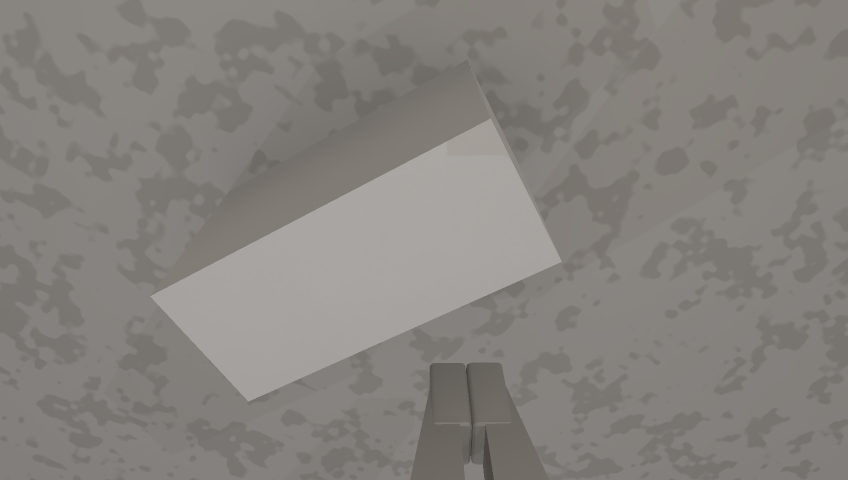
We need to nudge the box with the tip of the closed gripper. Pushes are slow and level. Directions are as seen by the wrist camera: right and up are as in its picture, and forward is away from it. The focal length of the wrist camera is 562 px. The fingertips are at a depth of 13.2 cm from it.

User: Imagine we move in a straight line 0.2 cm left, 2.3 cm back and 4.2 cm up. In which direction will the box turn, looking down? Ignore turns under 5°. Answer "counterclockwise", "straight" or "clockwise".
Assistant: counterclockwise
